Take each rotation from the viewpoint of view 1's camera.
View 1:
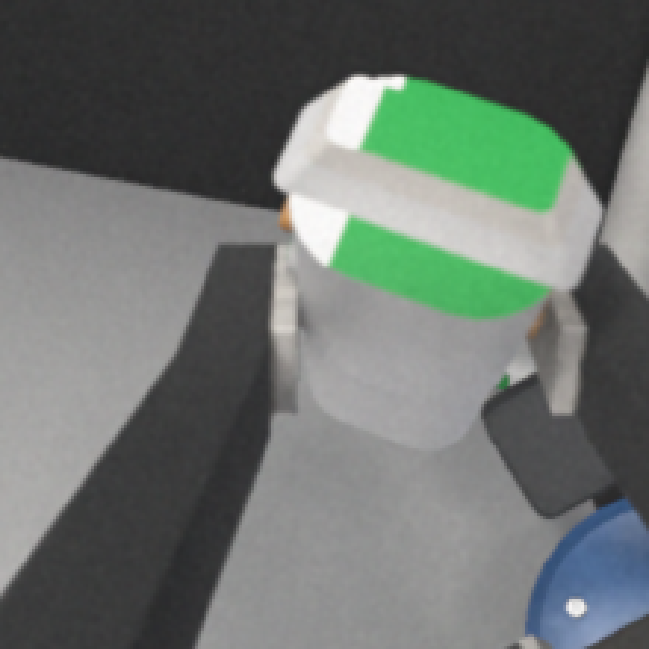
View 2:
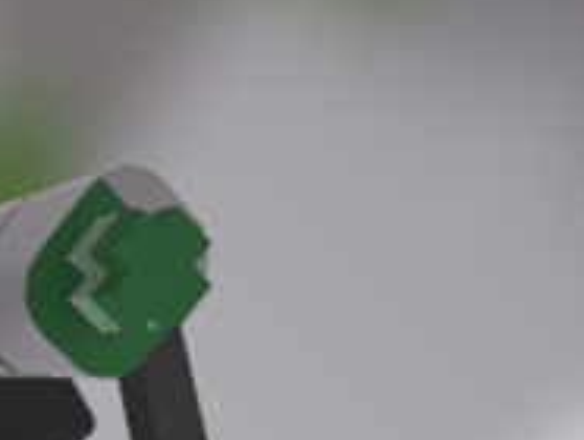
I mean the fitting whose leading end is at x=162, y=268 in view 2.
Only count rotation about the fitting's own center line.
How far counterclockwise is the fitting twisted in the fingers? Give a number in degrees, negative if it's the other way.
-22
